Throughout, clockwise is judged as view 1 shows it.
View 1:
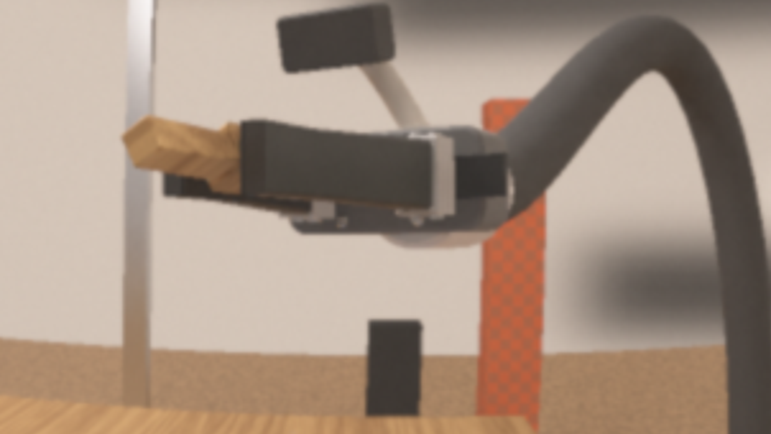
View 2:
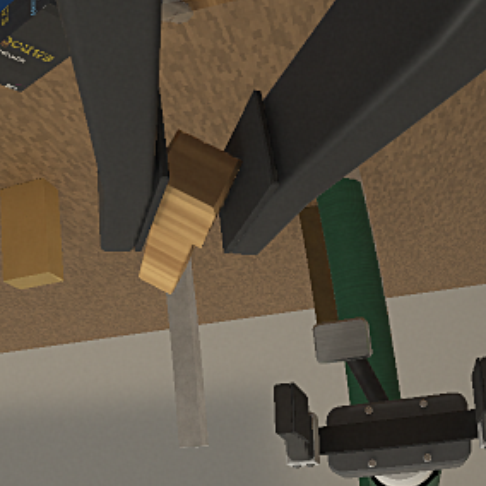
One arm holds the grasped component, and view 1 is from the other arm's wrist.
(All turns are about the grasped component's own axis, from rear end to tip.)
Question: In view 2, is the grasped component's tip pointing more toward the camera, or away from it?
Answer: Away
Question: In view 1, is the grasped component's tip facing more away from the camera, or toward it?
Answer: Toward
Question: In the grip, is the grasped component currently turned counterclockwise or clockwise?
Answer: Counterclockwise
